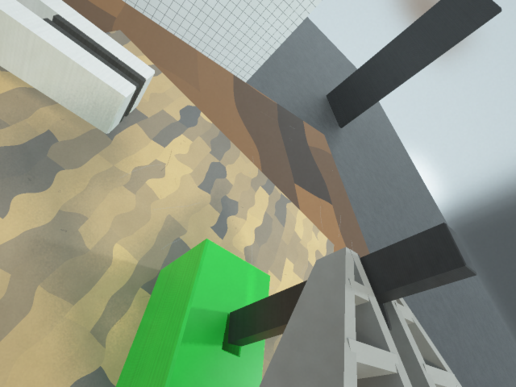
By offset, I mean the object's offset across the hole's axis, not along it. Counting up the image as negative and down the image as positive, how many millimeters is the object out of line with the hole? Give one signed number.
-1.6 mm
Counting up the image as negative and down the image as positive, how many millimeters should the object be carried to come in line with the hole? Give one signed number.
+1.6 mm
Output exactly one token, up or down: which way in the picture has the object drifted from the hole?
up
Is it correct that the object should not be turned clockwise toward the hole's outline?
No
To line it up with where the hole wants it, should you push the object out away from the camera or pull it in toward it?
Pull in
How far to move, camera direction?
1.1 mm toward the camera.
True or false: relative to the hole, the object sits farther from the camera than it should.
True
